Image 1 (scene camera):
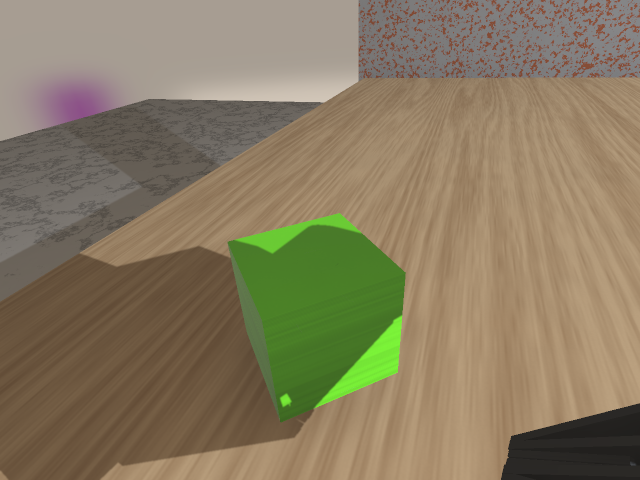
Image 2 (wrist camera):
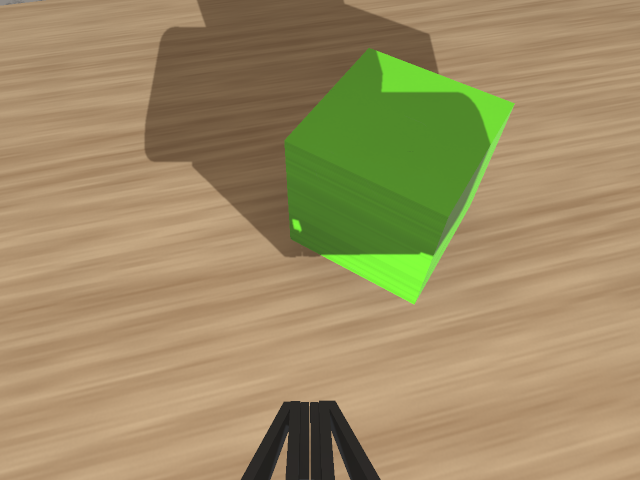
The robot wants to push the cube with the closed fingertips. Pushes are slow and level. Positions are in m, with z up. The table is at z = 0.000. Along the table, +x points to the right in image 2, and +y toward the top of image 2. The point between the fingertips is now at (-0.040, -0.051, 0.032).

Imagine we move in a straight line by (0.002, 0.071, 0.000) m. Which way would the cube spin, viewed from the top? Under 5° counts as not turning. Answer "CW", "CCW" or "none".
CW

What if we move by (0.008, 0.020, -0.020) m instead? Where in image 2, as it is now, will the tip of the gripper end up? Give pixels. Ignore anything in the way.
(338, 354)

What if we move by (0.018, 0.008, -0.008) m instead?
(380, 385)

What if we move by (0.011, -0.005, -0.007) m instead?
(355, 439)

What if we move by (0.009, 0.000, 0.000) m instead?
(349, 408)
